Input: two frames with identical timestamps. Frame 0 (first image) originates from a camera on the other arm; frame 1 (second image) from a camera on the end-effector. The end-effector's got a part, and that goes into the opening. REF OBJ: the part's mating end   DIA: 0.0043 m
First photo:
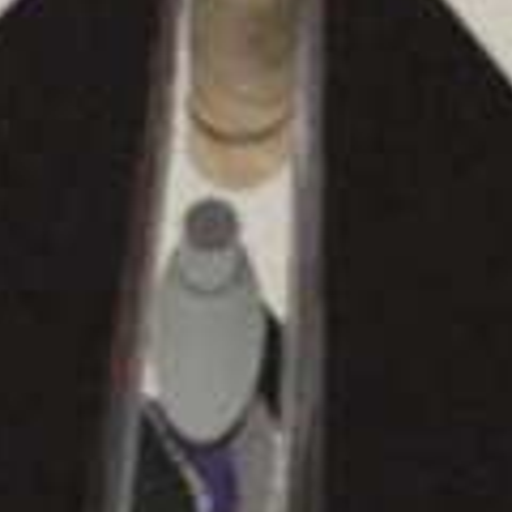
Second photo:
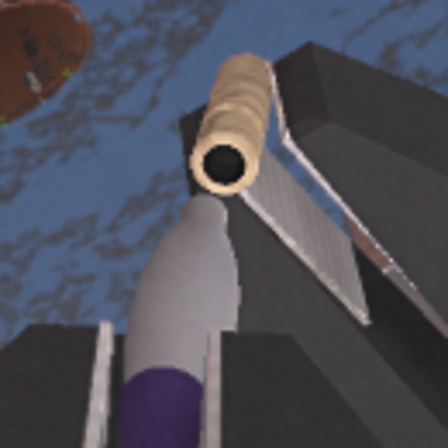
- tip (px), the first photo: (210, 224)
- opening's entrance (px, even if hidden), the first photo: (239, 141)
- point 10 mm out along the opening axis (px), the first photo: (237, 214)
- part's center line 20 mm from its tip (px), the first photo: (205, 354)
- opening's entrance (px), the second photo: (224, 164)
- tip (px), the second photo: (204, 214)
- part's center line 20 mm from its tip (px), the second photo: (179, 338)
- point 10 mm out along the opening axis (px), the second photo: (212, 210)
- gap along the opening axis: 17 mm
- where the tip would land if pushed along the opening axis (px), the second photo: (225, 135)
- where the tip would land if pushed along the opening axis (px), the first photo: (212, 100)
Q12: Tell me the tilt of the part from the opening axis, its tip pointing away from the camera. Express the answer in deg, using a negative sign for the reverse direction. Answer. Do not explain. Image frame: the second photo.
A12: -1
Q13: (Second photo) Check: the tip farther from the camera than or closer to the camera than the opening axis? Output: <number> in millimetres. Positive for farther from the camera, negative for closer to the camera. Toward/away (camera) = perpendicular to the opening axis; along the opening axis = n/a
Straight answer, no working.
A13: -3
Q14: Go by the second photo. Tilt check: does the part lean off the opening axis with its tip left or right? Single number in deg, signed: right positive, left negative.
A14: -2
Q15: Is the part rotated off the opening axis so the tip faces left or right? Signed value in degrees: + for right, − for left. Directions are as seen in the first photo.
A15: 1
